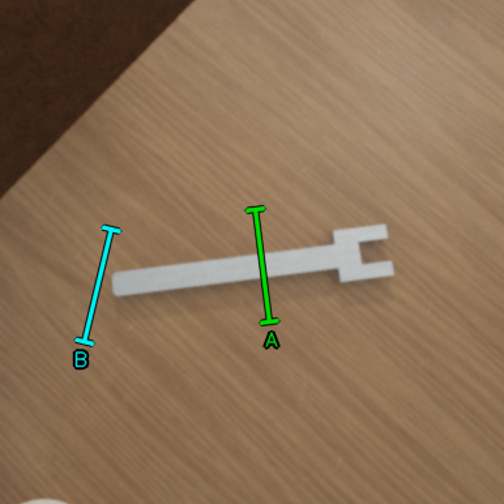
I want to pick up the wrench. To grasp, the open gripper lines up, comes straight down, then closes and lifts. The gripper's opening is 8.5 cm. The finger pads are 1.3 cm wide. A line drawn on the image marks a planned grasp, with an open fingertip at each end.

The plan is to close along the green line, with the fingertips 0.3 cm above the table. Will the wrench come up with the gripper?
Yes
